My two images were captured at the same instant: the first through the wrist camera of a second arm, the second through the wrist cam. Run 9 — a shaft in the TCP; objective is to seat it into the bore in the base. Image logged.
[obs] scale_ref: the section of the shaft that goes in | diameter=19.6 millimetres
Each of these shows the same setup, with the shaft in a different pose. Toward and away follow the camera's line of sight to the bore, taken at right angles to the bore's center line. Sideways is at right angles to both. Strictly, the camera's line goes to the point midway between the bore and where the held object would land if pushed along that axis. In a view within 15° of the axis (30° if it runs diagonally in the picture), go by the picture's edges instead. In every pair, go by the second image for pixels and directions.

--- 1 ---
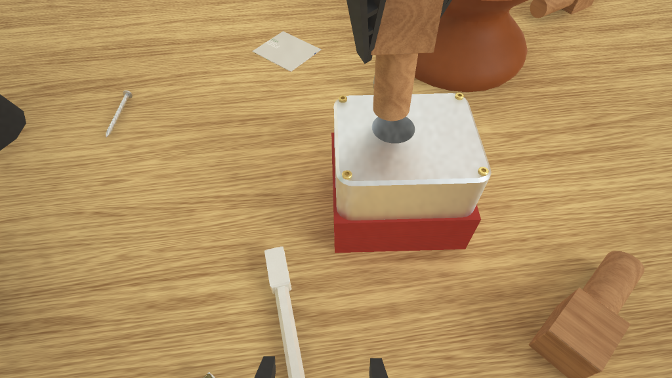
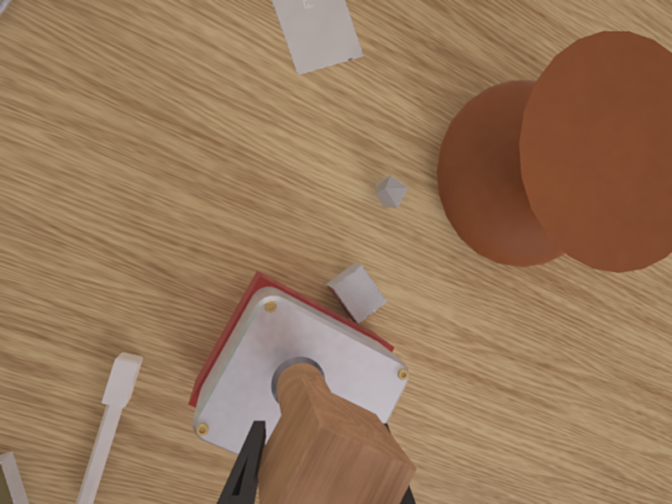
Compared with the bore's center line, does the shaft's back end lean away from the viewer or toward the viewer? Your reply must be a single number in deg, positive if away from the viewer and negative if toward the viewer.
-1

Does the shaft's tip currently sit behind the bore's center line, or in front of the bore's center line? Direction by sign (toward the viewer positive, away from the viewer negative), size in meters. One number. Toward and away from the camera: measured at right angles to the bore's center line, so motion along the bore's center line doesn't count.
0.0032

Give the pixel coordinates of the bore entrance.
[298, 383]

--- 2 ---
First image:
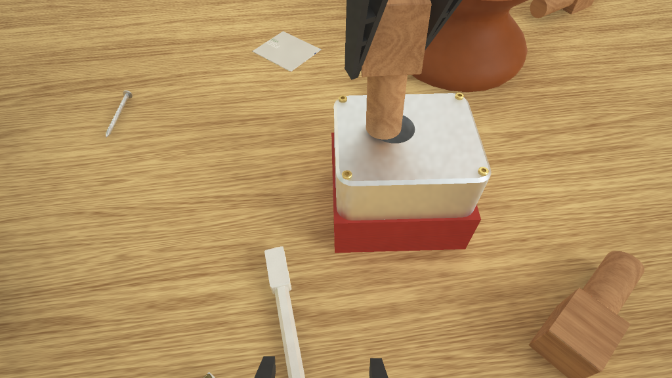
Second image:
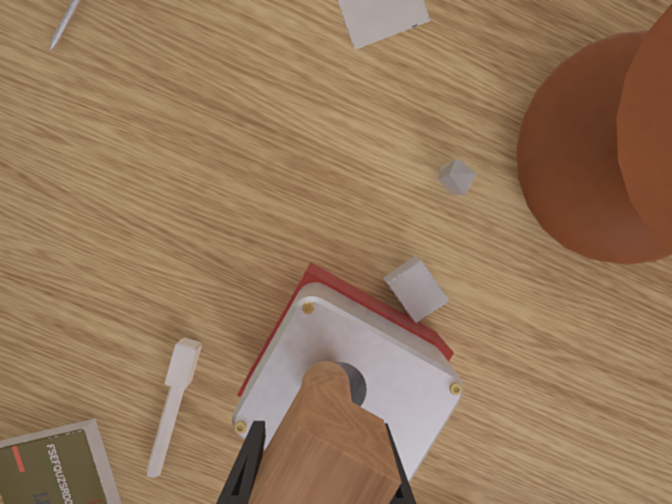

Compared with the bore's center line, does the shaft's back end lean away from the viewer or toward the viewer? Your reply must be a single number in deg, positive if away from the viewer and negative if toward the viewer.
-4

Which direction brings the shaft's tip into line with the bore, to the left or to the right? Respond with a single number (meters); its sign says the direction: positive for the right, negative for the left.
0.0050

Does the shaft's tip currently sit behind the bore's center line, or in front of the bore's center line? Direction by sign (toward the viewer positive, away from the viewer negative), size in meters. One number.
0.0025

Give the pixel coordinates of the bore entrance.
[337, 389]

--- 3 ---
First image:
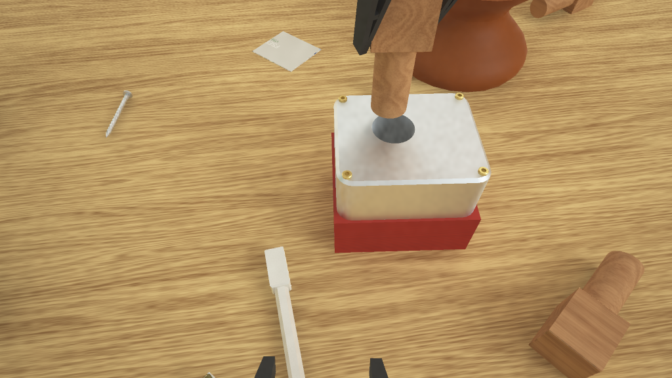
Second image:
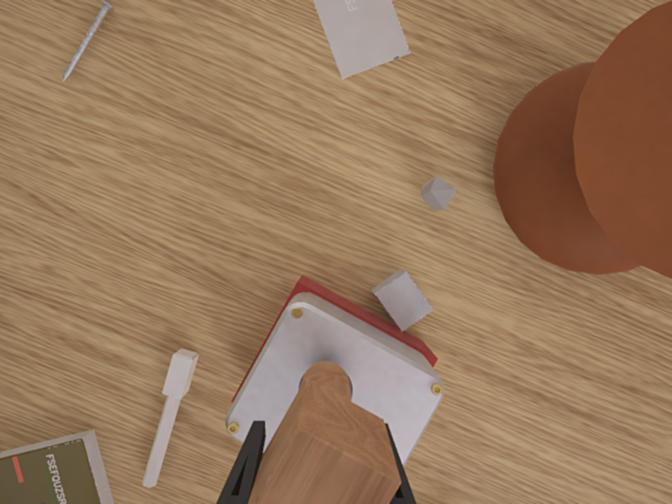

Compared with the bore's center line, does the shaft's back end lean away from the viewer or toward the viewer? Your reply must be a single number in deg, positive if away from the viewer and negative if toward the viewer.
0

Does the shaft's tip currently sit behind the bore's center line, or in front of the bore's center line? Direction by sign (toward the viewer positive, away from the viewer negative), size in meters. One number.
0.0067

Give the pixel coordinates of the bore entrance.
[325, 391]
